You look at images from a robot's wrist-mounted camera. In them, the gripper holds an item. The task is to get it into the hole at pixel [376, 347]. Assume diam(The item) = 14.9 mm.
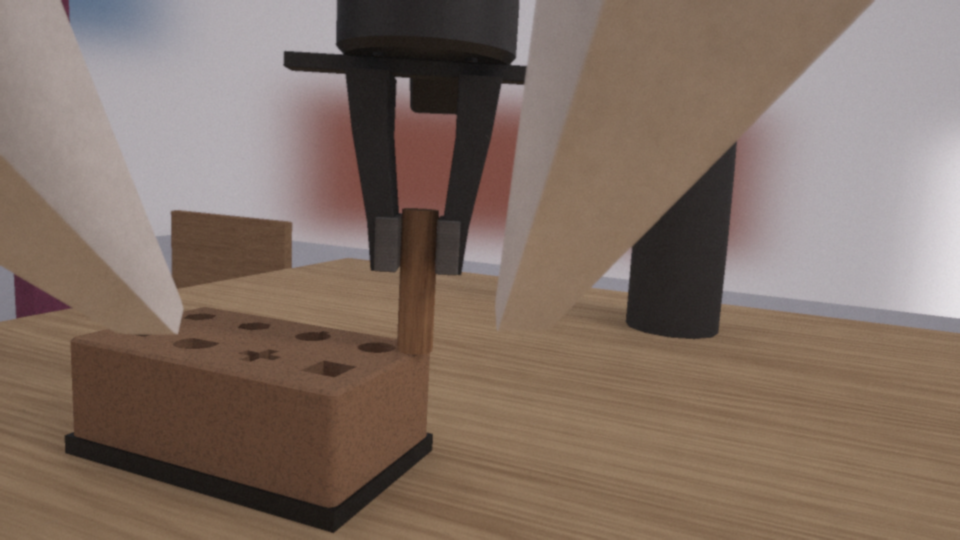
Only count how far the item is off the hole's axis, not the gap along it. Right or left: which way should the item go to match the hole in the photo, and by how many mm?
Left, 15.9 mm

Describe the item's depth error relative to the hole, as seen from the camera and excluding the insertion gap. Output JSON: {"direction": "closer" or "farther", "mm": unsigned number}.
{"direction": "closer", "mm": 2.3}

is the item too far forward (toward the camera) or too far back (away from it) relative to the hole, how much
too far forward, 2.3 mm
